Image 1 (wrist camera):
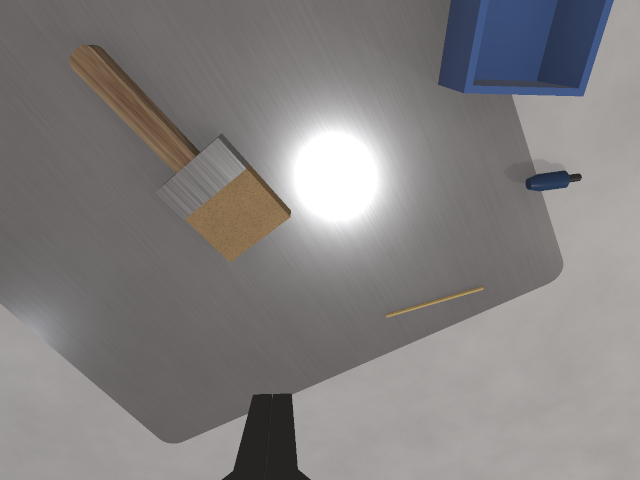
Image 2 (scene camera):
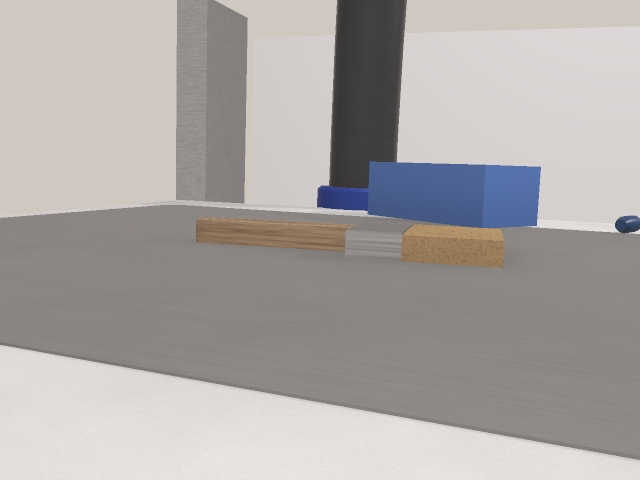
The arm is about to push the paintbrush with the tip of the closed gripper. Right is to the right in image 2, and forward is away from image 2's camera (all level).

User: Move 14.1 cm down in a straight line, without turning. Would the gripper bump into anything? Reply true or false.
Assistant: false
